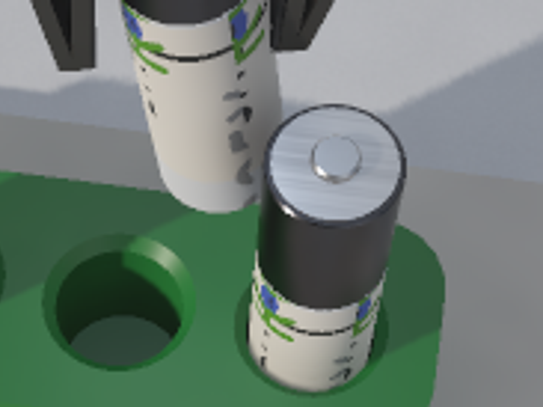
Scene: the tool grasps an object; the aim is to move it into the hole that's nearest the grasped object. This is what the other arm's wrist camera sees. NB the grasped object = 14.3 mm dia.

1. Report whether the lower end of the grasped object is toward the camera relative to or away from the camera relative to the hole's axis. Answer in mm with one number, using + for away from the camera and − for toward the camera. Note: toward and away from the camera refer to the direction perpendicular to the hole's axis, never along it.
10
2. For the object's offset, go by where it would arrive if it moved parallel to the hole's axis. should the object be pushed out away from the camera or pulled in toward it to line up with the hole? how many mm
pulled in toward the camera, 10 mm
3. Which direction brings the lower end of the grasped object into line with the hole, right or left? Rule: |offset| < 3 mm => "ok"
Left
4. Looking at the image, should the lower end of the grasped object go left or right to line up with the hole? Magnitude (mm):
Left, 12 mm
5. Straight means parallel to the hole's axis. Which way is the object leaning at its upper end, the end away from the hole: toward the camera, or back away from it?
Toward the camera
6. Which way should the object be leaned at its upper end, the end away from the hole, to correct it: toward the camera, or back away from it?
Back away from it
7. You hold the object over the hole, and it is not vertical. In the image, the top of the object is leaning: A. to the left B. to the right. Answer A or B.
A
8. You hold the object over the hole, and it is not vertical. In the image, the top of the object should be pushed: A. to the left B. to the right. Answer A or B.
B
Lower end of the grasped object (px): (223, 156)
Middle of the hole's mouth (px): (119, 301)
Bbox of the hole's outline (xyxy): [54, 244, 183, 359]
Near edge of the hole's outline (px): (118, 359)
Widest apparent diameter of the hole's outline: 129 px
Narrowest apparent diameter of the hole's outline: 114 px
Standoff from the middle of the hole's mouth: 15 mm
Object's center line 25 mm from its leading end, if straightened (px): (230, 8)
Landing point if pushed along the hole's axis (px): (219, 227)
